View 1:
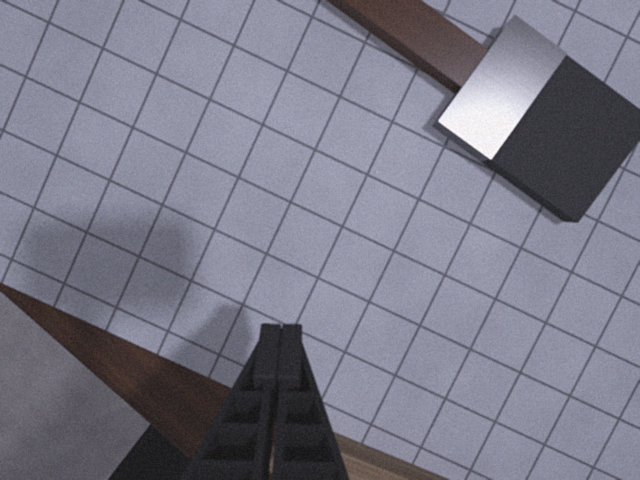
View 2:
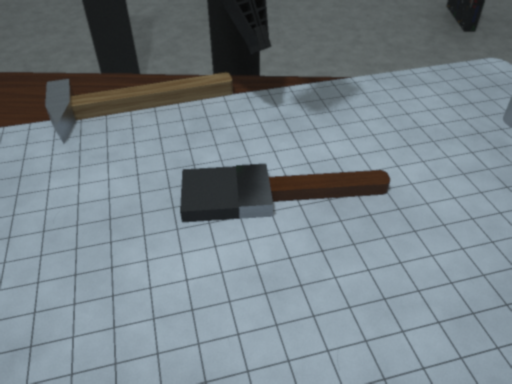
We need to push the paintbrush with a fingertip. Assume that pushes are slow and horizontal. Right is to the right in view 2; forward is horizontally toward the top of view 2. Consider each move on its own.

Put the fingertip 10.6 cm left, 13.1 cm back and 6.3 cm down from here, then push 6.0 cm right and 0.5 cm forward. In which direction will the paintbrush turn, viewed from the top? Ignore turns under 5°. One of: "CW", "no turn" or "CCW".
no turn

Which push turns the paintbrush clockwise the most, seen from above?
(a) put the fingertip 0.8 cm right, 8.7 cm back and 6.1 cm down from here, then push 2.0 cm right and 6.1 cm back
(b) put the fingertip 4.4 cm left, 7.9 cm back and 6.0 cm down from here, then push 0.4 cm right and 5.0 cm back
(a)

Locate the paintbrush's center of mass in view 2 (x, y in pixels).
(264, 189)

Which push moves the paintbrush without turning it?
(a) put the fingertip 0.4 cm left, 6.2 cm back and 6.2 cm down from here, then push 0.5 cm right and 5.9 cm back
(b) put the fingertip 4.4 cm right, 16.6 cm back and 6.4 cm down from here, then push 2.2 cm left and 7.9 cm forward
(a)

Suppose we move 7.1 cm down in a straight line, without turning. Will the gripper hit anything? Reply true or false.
true

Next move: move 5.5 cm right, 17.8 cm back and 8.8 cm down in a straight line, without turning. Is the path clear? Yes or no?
No

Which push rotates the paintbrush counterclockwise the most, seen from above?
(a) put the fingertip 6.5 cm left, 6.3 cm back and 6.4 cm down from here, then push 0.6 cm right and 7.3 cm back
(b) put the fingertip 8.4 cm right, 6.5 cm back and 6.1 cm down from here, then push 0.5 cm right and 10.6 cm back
(a)
